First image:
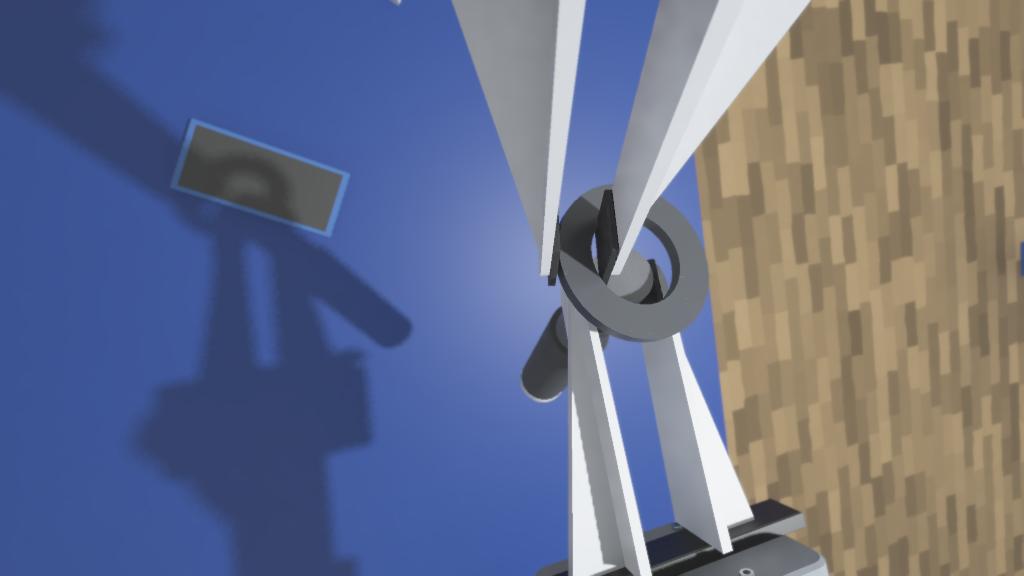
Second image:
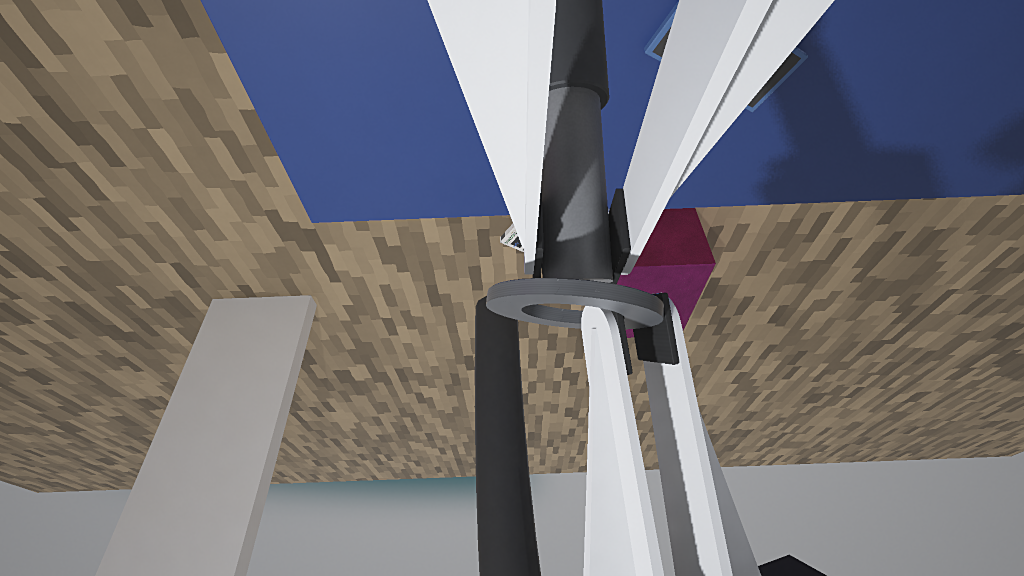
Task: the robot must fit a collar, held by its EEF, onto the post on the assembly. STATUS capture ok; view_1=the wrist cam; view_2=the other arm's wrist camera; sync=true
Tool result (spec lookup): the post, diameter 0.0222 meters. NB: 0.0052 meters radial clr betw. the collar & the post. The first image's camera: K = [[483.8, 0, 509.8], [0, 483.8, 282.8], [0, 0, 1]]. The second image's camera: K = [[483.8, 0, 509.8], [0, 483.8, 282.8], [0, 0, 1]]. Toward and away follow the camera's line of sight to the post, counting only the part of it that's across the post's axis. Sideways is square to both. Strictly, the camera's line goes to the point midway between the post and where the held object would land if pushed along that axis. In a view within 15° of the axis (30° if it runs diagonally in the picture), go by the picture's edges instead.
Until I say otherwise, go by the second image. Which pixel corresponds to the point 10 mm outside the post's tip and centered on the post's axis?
(579, 314)

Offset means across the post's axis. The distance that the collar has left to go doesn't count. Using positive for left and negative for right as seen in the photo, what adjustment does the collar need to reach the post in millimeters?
-1.7 mm

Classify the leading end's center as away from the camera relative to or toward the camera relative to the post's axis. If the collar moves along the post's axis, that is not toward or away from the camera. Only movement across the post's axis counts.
Away

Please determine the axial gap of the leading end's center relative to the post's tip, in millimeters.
5.2 mm

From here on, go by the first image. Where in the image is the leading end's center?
(629, 262)

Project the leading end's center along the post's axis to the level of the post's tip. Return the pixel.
(624, 269)

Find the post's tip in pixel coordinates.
(622, 273)

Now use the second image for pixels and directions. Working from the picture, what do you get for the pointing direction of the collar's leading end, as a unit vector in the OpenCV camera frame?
[0.11, -0.97, 0.23]

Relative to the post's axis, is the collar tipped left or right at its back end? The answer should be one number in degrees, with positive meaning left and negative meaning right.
8

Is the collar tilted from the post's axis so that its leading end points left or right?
Right

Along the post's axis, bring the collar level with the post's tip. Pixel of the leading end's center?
(572, 284)

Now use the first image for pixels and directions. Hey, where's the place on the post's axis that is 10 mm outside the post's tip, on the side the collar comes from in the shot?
(632, 260)

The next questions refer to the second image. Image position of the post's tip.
(577, 283)

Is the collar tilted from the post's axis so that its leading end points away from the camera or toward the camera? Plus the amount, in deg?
Away, 7 degrees

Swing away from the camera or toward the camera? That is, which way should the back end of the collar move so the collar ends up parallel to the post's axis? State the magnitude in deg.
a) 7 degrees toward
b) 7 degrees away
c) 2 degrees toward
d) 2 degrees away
b

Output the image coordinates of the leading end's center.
(573, 300)

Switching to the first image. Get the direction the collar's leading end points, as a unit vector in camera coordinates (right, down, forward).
[-0.28, 0.33, 0.90]
